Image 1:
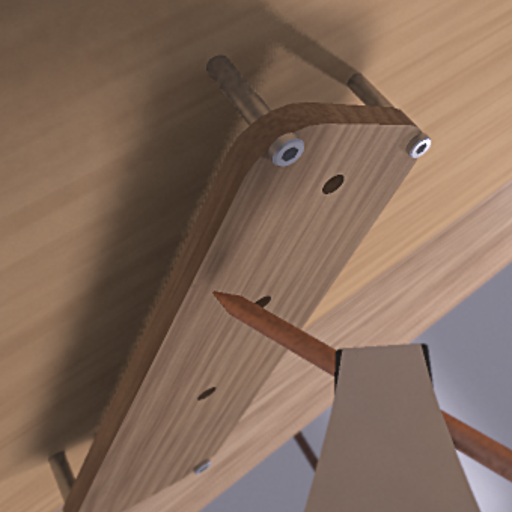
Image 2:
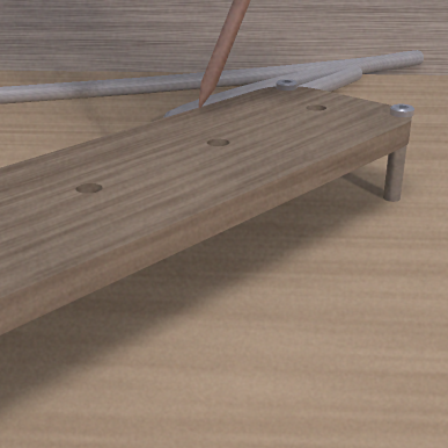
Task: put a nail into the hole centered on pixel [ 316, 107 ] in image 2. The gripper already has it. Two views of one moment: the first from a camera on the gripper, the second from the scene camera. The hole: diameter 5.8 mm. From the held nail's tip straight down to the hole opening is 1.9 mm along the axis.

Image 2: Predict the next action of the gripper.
Swing the nail's tail end 22° left and 10° to the near side, pivoting on its tip. Shift the nail 33.0 mm right and 8.0 mm to the far side. Then guide it straight in.
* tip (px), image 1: (213, 292)
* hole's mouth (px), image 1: (333, 184)
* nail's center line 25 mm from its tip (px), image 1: (306, 346)
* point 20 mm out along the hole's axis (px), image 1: (388, 250)
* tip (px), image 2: (199, 107)
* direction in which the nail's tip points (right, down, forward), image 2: [-0.38, 0.87, 0.32]
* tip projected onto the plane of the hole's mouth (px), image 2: (199, 114)
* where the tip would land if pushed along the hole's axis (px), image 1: (209, 285)

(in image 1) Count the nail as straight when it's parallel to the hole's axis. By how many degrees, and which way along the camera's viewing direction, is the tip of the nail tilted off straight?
8° away from the camera

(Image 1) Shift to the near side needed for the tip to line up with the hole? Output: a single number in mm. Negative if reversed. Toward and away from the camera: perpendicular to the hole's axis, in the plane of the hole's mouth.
5.2

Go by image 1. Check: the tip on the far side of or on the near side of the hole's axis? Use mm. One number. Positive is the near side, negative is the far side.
-5.2
